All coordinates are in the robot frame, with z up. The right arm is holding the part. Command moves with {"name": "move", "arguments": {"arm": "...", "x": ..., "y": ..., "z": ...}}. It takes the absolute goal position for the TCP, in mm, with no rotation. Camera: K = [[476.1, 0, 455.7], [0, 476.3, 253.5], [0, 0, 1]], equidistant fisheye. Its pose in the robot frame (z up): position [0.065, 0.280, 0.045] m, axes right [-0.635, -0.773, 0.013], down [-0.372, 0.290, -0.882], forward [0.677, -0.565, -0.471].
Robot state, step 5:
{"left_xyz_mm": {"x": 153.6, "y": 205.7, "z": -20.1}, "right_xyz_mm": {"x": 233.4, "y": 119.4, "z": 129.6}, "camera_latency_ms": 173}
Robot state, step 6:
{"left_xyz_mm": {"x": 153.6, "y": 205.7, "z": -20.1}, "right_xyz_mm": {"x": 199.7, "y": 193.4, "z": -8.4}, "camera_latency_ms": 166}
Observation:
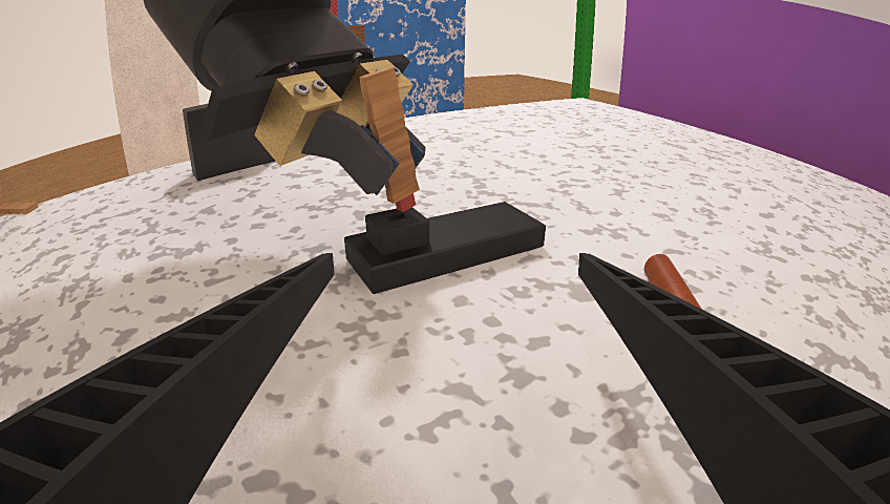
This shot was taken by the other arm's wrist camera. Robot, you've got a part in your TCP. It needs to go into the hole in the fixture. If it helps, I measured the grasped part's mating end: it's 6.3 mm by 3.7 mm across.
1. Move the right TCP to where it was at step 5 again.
{"name": "move", "arguments": {"arm": "right", "x": 233.4, "y": 119.4, "z": 129.6}}

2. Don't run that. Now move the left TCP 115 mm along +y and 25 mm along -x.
{"name": "move", "arguments": {"arm": "left", "x": 128.6, "y": 320.7, "z": -20.1}}
